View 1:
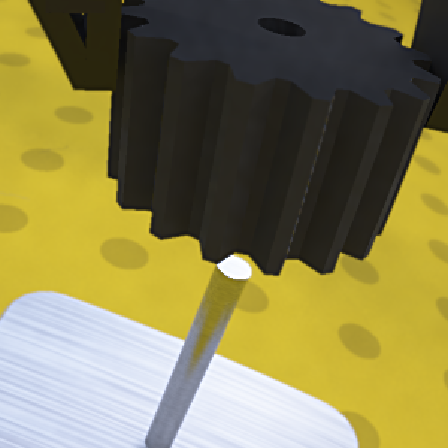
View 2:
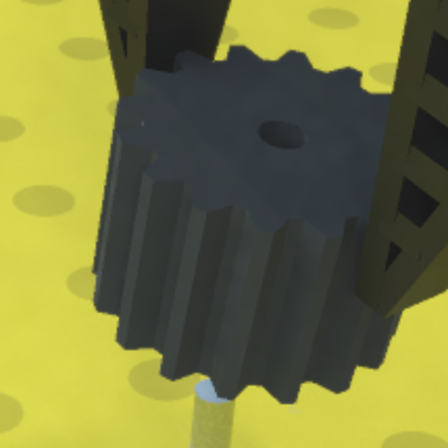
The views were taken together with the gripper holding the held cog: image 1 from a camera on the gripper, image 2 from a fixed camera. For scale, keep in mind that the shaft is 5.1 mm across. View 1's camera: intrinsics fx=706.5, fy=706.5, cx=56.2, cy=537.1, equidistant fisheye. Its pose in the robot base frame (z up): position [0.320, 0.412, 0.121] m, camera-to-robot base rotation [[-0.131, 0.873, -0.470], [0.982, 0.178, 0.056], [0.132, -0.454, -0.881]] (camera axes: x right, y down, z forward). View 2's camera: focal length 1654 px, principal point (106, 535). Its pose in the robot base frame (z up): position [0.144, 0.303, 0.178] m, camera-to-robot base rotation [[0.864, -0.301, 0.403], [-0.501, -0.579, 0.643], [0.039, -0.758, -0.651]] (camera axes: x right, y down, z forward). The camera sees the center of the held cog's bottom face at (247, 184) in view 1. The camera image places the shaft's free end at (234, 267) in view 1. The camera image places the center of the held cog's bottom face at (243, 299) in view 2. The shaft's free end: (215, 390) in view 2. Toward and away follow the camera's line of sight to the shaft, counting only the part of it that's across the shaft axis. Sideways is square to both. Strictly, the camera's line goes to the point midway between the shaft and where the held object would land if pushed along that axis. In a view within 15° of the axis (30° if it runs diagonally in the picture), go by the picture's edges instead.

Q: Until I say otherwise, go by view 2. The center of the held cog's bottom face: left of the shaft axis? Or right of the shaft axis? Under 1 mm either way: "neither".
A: Right

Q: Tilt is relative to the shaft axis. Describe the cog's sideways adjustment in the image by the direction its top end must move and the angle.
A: Left, 6°

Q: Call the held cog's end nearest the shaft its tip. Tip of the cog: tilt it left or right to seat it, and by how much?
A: Right by 6°
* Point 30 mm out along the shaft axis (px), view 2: (238, 166)
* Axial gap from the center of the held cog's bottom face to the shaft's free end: 14.2 mm
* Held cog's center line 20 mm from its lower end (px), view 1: (278, 43)
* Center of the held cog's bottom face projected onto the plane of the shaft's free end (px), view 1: (215, 265)
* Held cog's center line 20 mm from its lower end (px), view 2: (278, 151)

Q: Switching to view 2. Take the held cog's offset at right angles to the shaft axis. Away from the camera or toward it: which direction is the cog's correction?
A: Away from the camera.
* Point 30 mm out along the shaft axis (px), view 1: (310, 83)
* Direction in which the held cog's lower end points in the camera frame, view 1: [0.00, 0.45, 0.89]
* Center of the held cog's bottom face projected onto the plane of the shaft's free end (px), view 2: (232, 400)

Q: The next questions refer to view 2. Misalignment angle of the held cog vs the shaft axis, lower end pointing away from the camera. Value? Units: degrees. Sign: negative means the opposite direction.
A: 5

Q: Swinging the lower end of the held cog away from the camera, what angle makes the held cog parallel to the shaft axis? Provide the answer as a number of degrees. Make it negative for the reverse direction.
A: -5

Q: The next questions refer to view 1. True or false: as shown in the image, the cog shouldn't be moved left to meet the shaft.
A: True

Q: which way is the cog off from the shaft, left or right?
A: left

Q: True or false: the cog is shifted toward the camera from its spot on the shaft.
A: True
